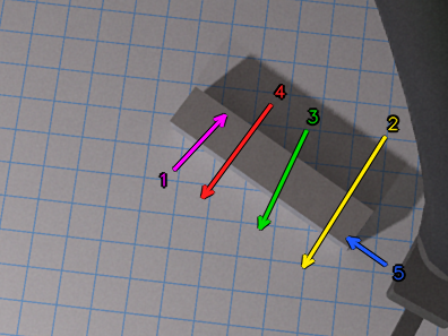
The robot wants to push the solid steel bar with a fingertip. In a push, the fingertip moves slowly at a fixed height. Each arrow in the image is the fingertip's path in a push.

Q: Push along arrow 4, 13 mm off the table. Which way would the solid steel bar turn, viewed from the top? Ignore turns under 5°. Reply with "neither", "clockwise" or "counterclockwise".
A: counterclockwise

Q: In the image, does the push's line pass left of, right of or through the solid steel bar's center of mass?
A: Left of it

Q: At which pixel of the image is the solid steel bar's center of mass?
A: (271, 169)

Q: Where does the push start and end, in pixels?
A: From (270, 105) to (203, 196)
